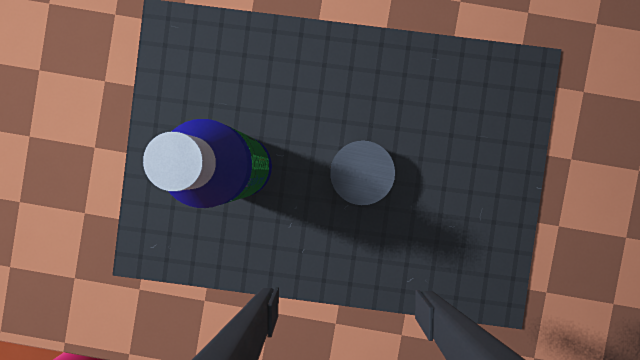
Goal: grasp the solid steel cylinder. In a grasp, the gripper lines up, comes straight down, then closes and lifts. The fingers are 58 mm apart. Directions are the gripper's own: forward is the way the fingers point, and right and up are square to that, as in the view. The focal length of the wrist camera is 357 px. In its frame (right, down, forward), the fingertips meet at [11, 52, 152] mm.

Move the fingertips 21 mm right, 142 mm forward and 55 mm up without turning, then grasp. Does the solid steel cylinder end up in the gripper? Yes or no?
Yes

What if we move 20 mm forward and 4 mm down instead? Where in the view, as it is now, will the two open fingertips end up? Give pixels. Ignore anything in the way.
[284, 294] and [404, 297]

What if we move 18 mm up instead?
[279, 259] and [416, 262]

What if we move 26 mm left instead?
[218, 300] and [354, 302]

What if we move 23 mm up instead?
[279, 247] and [416, 249]
